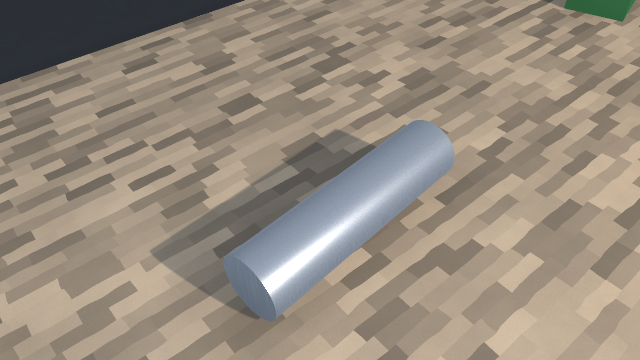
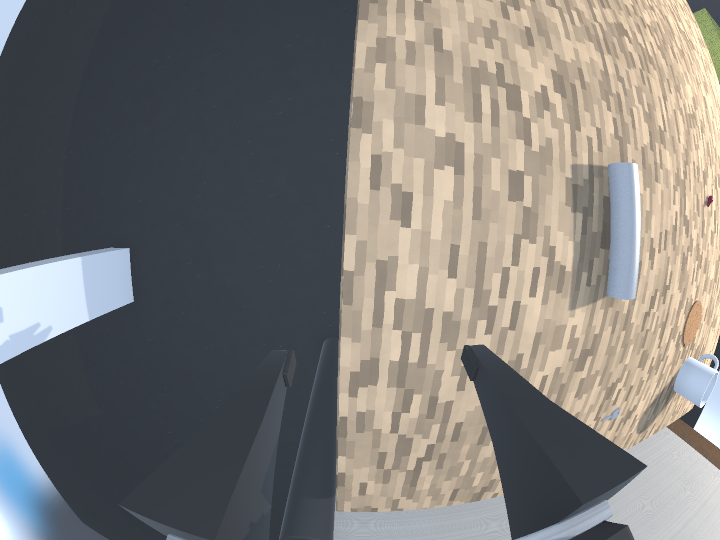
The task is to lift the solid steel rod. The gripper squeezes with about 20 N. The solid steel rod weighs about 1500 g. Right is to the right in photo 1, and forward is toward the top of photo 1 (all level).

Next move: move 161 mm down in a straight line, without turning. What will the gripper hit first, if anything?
The table
